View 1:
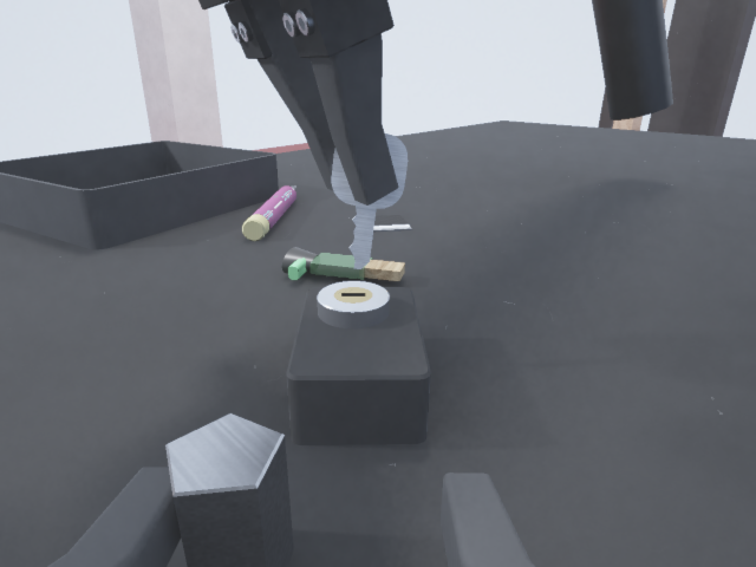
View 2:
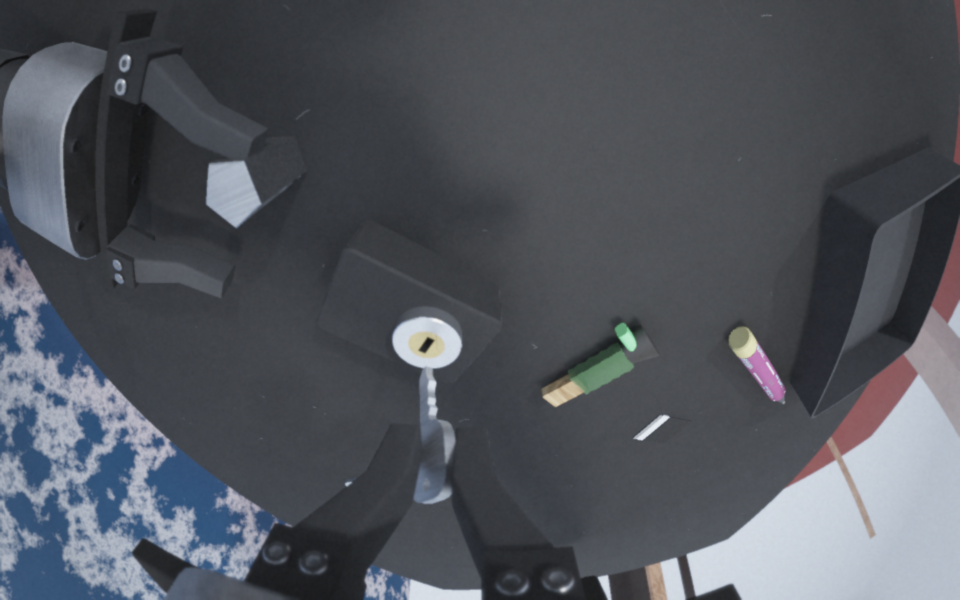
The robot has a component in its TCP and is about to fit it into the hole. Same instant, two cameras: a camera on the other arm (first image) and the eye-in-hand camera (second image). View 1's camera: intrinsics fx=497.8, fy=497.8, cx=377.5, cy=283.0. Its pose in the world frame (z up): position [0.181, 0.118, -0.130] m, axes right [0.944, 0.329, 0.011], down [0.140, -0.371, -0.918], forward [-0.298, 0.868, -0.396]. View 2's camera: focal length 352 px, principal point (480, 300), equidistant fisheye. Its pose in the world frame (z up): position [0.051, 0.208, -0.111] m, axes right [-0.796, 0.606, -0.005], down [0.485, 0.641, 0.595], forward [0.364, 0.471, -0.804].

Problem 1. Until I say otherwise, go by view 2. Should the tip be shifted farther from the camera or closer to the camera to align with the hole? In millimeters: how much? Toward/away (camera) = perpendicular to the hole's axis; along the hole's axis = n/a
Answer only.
2.1 mm closer
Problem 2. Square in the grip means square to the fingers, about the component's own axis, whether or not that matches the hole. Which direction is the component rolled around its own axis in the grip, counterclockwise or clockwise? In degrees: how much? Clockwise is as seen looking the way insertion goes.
32° clockwise
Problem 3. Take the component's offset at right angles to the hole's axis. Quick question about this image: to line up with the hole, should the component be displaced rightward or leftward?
It should be displaced leftward.
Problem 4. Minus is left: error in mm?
1.7 mm
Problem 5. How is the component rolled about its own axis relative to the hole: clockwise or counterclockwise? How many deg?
1° clockwise
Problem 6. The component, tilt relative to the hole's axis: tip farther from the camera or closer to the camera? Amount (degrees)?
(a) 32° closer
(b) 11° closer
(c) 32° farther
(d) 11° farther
b
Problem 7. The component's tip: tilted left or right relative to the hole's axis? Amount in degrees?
8° left
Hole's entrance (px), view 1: (353, 294)
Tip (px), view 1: (357, 268)
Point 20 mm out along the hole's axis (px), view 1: (352, 241)
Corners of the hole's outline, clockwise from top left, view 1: (341, 293), (365, 293), (365, 296), (341, 296)
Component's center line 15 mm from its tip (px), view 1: (362, 225)
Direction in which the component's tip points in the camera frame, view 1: [-0.13, 0.97, 0.20]
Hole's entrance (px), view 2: (426, 345)
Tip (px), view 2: (427, 368)
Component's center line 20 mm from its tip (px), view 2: (429, 421)
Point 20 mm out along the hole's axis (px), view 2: (419, 387)
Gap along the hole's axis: 9.1 mm
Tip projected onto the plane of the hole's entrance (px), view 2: (430, 350)
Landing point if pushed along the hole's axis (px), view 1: (357, 292)
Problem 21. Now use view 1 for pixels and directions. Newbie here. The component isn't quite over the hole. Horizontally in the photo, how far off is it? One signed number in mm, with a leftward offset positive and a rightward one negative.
-1.5 mm
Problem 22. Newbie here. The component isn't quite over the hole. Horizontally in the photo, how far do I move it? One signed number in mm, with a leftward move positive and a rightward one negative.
+1.5 mm
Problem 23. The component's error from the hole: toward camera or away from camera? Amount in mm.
Away from camera, 2.3 mm.
